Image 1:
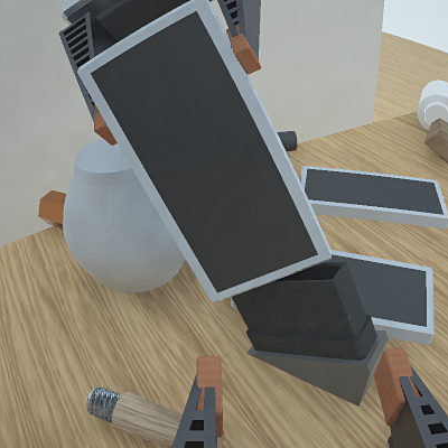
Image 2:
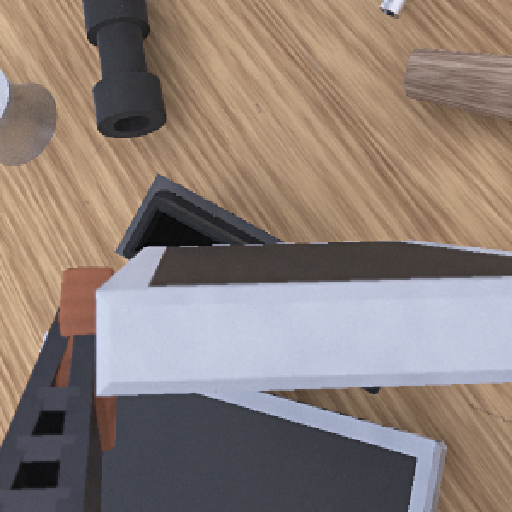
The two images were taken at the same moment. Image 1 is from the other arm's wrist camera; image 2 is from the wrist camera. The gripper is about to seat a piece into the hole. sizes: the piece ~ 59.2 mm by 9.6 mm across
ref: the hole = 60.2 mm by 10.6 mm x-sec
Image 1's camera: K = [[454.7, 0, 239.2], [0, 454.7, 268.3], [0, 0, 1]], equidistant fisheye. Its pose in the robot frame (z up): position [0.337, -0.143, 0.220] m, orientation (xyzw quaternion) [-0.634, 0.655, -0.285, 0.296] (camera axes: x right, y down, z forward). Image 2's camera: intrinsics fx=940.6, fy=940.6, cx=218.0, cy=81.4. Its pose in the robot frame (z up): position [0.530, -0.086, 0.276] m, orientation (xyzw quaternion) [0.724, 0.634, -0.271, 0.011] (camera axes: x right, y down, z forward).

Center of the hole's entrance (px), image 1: (281, 273)
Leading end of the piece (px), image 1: (271, 278)
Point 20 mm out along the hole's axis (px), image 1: (264, 237)
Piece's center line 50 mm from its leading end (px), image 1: (220, 182)
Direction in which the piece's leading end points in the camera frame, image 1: [0.45, 0.80, 0.39]
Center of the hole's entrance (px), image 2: (263, 294)
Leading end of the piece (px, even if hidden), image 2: (279, 265)
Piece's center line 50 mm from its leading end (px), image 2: (309, 281)
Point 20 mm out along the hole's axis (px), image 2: (267, 304)
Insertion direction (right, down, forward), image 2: [0.00, 0.12, 0.99]
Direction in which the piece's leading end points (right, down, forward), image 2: [-0.04, 0.14, 0.99]
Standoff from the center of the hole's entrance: 3 mm
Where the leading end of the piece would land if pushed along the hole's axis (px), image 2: (278, 264)
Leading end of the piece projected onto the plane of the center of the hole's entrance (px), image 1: (273, 282)
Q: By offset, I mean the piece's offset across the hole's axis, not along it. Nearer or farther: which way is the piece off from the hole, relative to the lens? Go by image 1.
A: Nearer
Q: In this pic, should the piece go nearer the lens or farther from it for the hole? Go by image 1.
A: Farther
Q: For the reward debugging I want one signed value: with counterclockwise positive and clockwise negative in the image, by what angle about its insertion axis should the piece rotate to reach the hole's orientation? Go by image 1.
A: -30°
